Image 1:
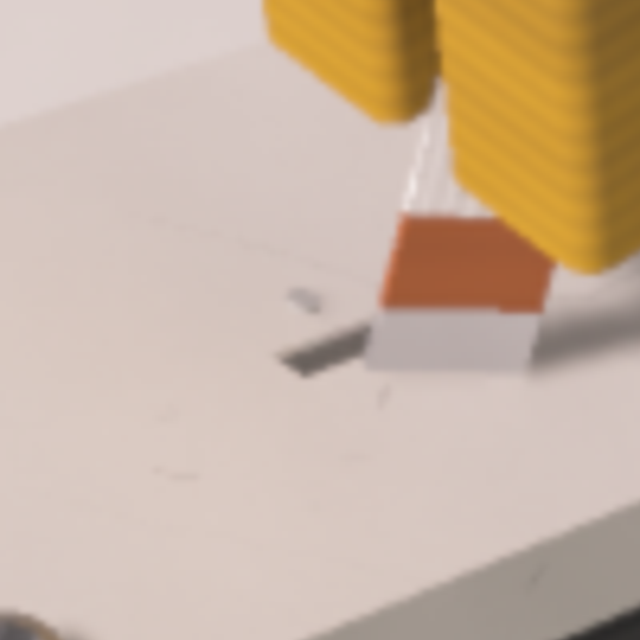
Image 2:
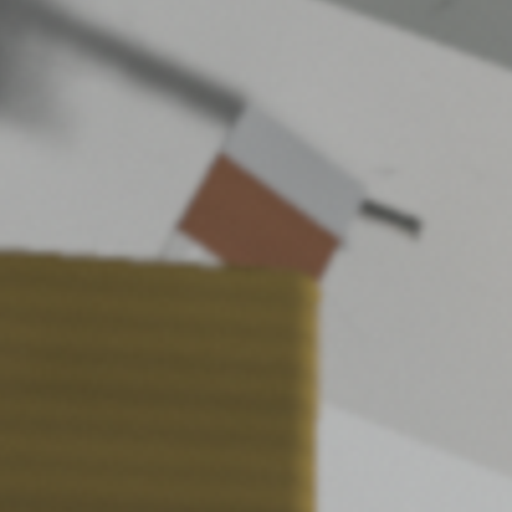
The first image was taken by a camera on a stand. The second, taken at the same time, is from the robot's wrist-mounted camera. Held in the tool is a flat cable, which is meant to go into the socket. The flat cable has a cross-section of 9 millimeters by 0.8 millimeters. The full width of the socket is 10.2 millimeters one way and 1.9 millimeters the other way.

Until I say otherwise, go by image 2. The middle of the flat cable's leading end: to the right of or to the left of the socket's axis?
Left
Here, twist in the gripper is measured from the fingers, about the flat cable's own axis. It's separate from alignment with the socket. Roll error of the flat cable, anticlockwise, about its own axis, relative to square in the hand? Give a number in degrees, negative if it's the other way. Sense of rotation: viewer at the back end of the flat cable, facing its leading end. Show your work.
Across its leading end, its midline runs from [246, 102] to [366, 191]
Square in the fingers, that would run from [238, 117] to [375, 177]
So it's rolled about 24° clockwise
=> -24
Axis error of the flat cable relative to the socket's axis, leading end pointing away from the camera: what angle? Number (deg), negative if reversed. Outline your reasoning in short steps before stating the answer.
Leading end at [307, 147]
10 mm back along its center line: [237, 276]
If it were straight, that would be at [236, 275]
The difference has a component of 0.2 px further from the camera
At about 8.28 px/mm, that's 0.2 / 8.28 = 0.0 mm
Its back end leans asin(0.0 / 10) = 0° that way
=> 0
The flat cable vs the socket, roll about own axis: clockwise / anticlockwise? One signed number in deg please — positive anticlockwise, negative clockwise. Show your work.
Across its leading end, its midline runs from [246, 102] to [366, 191]
Matched to the socket, that would run from [238, 121] to [376, 173]
So it's rolled about 29° clockwise
=> -29
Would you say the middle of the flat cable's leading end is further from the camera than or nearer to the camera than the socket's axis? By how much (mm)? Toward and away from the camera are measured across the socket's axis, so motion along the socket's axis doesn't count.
Nearer, 3.6 mm
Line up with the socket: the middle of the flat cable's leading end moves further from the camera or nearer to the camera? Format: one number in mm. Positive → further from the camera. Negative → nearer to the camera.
3.6
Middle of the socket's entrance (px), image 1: [355, 340]
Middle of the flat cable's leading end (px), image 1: [443, 367]
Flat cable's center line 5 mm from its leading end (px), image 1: [464, 291]
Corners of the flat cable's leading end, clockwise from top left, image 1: [361, 362], [520, 364], [525, 373], [366, 370]
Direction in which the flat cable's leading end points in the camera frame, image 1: [-0.09, 0.83, 0.54]
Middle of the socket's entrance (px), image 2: [341, 200]
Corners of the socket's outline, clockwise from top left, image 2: [266, 162], [417, 220], [415, 238], [266, 180]
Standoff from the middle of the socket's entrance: 0.2 mm
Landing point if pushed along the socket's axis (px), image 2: [308, 145]
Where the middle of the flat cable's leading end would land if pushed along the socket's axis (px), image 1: [442, 370]
